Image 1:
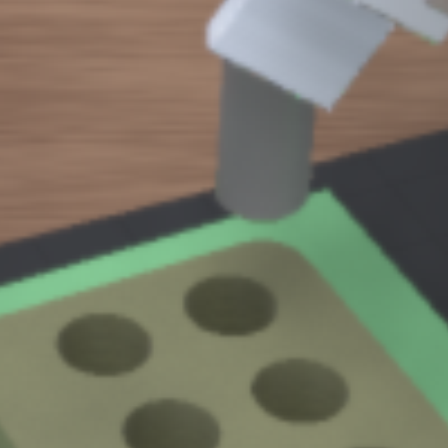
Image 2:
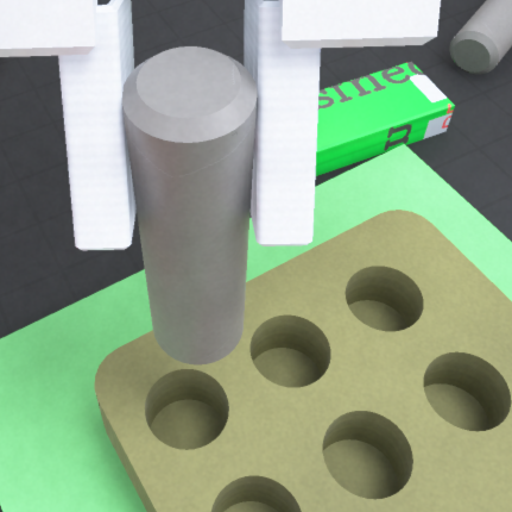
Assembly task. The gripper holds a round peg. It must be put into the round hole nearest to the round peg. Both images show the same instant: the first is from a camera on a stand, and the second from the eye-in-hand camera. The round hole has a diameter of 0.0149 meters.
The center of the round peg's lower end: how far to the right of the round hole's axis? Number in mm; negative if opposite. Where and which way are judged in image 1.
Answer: +3.2
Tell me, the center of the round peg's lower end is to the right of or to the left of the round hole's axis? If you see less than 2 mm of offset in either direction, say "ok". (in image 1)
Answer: right
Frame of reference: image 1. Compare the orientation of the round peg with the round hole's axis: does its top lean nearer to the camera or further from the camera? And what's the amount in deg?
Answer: further, 1°
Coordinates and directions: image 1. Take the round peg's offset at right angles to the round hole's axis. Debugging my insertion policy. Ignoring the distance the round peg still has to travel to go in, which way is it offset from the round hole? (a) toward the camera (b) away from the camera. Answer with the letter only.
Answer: a
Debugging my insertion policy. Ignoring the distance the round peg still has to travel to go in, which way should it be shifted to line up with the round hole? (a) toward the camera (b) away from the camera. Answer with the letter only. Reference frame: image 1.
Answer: b
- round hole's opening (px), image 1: (230, 305)
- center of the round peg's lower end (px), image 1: (261, 200)
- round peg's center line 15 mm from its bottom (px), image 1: (267, 116)
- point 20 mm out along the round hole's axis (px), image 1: (240, 201)
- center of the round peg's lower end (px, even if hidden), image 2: (198, 327)
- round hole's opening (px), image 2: (186, 407)
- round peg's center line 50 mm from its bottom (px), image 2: (188, 91)
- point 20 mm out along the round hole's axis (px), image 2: (184, 352)
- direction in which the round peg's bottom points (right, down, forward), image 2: [0.04, 0.64, 0.77]
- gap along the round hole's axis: 22.2 mm
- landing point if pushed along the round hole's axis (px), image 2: (199, 391)
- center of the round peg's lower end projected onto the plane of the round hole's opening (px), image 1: (250, 315)
